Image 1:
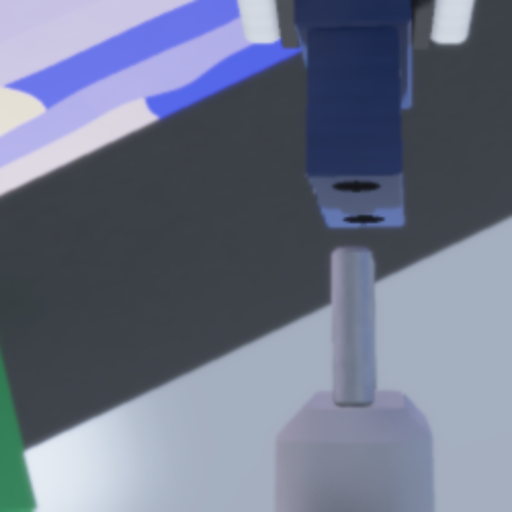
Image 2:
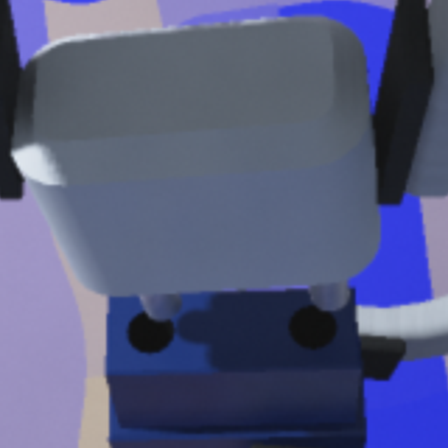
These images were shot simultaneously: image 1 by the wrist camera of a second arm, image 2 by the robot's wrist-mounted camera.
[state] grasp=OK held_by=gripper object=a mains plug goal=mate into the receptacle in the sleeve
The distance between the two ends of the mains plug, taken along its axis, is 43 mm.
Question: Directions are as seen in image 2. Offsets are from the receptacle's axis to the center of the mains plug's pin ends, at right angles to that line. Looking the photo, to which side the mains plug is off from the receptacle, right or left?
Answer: Right
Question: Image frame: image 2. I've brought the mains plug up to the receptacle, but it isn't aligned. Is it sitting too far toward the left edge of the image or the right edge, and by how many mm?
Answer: The right edge, 1.9 mm
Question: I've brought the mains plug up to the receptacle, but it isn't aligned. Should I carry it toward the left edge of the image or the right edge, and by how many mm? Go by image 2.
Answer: The left edge, 1.9 mm
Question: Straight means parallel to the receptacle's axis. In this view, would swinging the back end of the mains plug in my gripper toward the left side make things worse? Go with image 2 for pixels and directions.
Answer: Yes
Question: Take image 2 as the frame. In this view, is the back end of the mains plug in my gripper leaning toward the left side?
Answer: Yes
